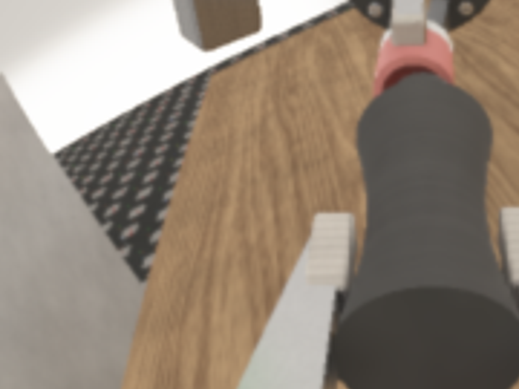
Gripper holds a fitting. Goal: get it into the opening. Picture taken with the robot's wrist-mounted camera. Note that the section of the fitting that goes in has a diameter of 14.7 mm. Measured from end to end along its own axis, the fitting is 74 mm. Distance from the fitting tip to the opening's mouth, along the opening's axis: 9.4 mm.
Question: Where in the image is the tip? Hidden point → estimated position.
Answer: [423, 100]
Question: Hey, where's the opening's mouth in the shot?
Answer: [413, 92]
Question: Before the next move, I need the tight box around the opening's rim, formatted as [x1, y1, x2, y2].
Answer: [381, 64, 444, 119]
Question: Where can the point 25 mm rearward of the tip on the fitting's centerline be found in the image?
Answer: [424, 161]
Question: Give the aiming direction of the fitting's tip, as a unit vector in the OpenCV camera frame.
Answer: [-0.02, -0.67, 0.74]
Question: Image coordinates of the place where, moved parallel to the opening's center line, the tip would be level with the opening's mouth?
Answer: [423, 81]
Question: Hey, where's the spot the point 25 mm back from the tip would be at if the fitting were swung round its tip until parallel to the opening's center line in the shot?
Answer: [420, 162]
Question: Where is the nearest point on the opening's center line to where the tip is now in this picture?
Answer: [412, 111]
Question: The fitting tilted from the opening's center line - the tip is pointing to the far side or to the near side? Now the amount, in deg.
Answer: 0.2° to the far side
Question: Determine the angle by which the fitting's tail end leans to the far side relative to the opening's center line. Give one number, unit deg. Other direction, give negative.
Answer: -0.2
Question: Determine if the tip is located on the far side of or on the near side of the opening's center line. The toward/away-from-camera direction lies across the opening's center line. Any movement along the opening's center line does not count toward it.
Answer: near side
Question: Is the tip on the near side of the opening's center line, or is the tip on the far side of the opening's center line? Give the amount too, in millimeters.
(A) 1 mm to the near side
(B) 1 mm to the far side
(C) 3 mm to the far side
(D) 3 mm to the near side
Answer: D
